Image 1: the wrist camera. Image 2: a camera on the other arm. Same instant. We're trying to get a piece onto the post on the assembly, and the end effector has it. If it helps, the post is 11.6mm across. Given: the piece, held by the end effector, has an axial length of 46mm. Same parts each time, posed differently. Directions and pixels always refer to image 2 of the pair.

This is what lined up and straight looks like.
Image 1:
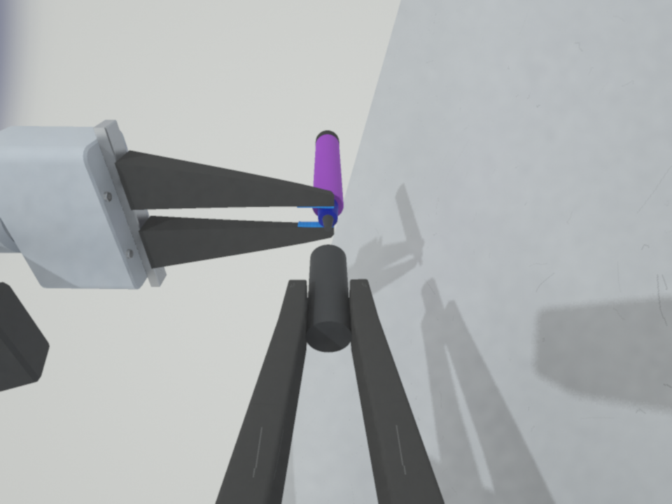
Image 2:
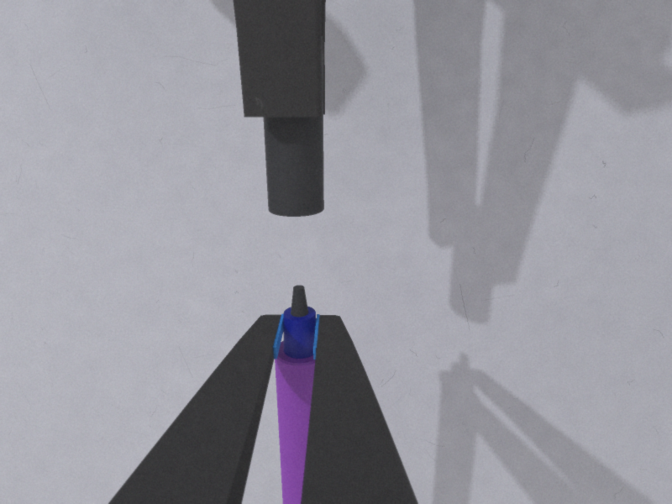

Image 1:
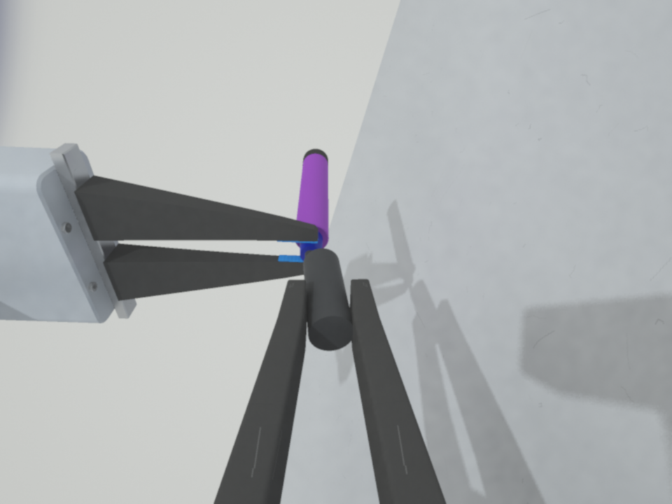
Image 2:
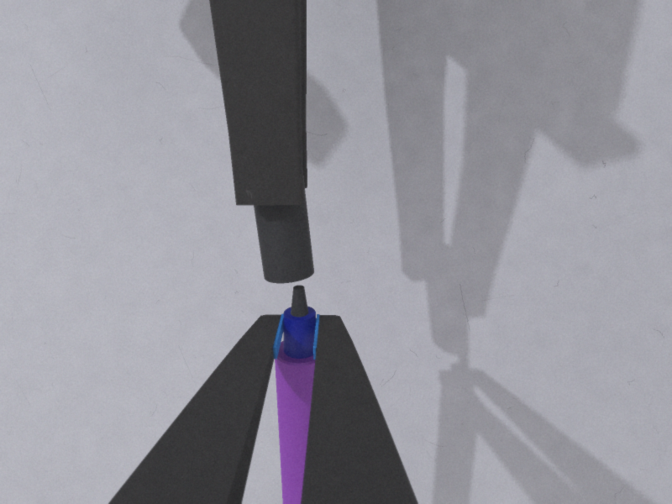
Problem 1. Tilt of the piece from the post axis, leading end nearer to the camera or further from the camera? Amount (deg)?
Nearer, 6°

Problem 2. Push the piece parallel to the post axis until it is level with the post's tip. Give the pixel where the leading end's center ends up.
(289, 280)

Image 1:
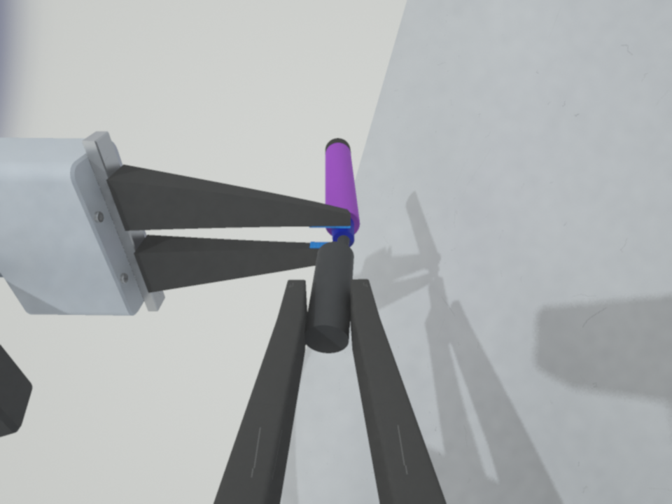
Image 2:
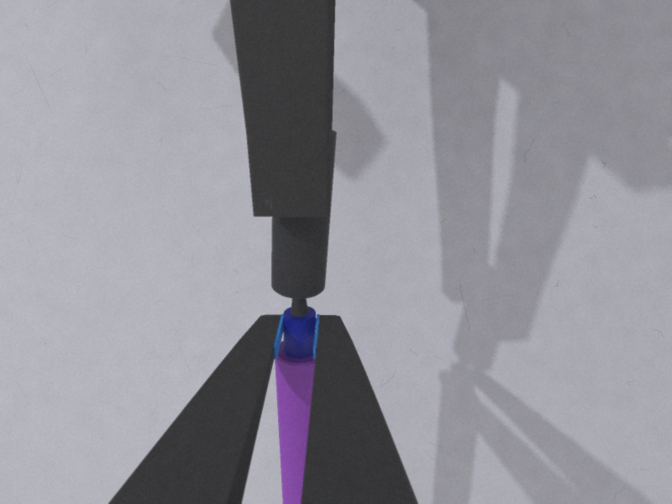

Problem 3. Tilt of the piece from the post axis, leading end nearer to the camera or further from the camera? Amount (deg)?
Further, 6°

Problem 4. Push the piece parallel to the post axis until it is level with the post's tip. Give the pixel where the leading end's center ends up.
(298, 292)

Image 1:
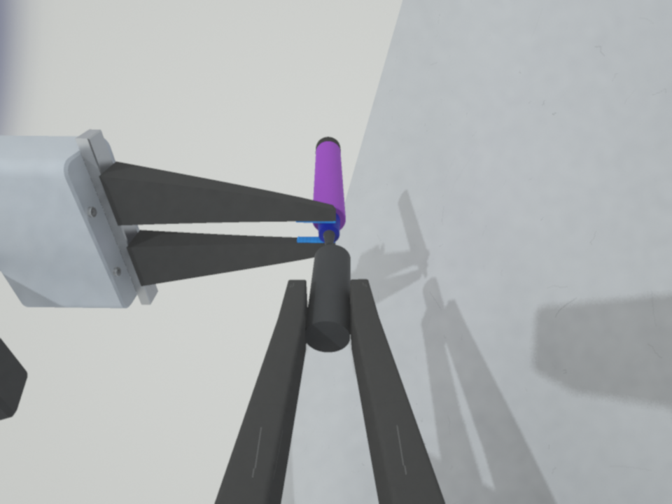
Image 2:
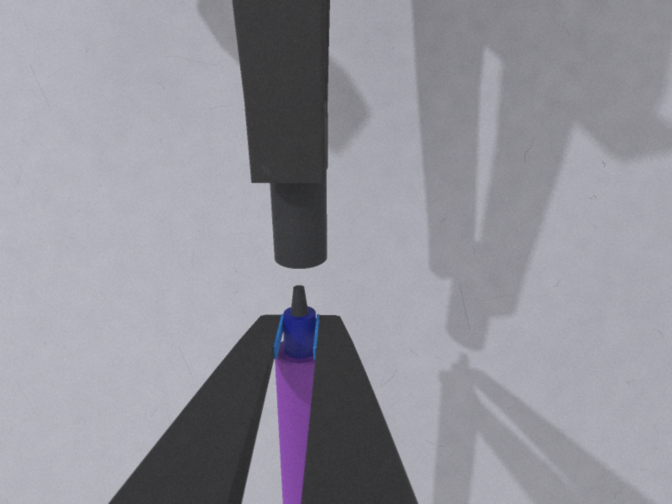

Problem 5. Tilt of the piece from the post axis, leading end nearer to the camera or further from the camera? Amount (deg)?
Further, 3°

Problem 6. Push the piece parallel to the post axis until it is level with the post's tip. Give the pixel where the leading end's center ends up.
(301, 285)

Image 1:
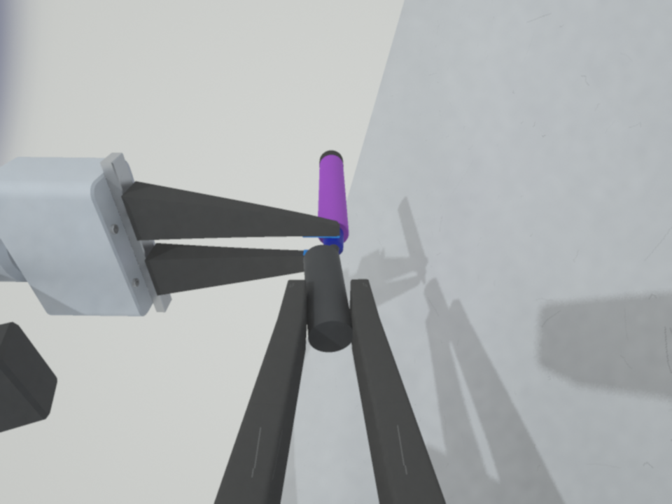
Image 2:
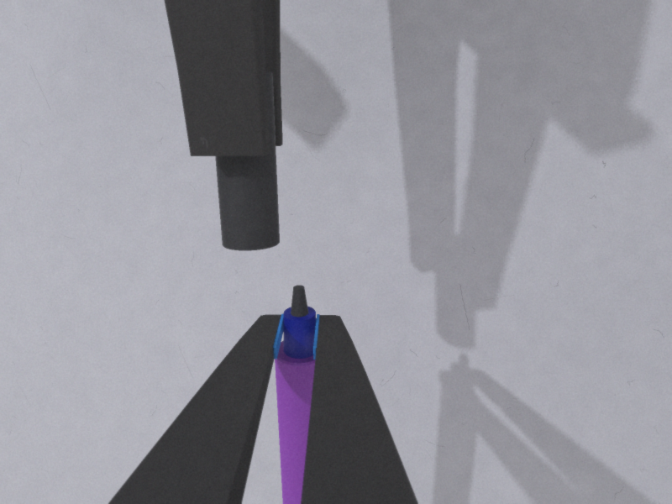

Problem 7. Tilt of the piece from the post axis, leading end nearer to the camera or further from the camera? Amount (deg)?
Nearer, 5°

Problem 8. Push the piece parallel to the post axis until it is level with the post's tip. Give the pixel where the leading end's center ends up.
(255, 294)
